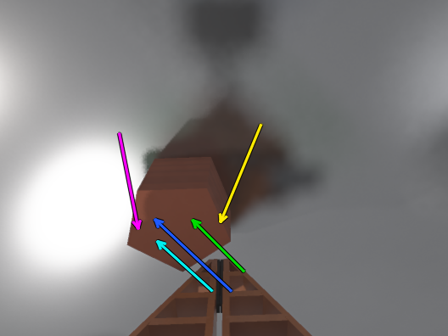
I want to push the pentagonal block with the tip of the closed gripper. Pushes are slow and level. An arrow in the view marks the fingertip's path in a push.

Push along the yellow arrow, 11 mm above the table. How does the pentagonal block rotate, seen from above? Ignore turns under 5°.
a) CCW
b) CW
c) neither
b
